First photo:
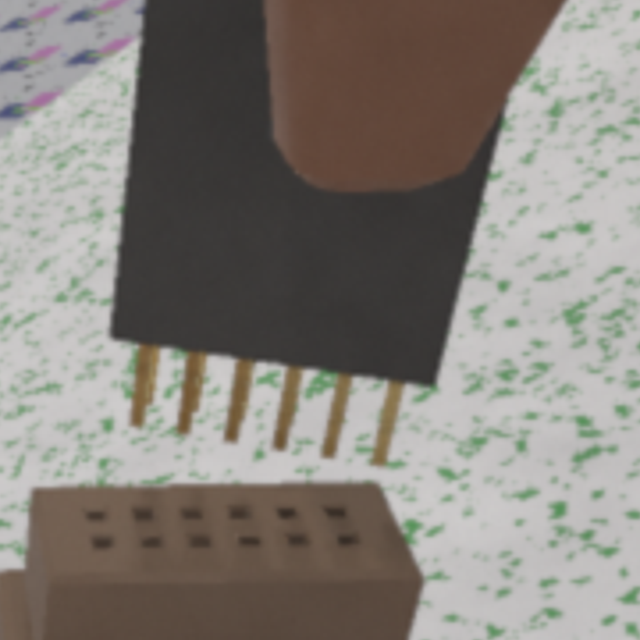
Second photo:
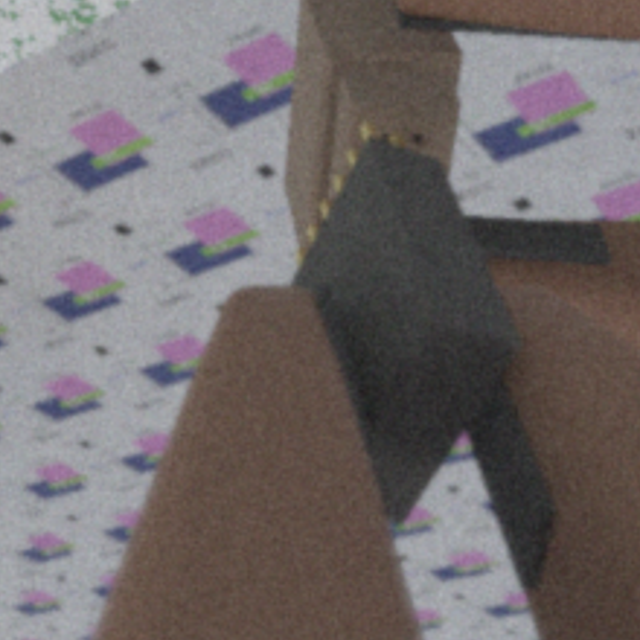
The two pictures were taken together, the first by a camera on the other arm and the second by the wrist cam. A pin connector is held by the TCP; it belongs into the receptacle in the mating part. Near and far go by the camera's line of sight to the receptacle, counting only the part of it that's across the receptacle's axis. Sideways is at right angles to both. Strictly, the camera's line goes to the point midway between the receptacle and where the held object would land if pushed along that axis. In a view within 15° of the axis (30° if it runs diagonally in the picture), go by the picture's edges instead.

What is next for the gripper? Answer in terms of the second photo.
Turn the pin connector 20.0 degrees anticlockwise, as seen from its rear end. Shift the pin connector 3.5 mm to the right and 4.2 mm further from the camera. Then push it straight in.
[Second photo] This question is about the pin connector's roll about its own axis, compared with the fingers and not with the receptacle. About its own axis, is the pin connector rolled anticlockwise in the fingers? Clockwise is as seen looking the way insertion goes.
no
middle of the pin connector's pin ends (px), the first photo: (258, 431)
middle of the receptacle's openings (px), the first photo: (220, 525)
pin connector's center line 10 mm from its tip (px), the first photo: (289, 258)
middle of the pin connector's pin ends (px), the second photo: (346, 195)
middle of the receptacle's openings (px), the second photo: (394, 205)
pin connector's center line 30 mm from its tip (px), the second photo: (418, 428)
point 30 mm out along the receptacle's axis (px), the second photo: (476, 430)
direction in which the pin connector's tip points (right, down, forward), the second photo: [-0.01, -0.52, 0.85]
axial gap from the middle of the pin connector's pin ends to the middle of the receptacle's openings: 2.8 mm
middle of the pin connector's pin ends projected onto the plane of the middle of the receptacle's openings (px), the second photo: (341, 179)
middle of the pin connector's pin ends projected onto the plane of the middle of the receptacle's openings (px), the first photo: (250, 476)
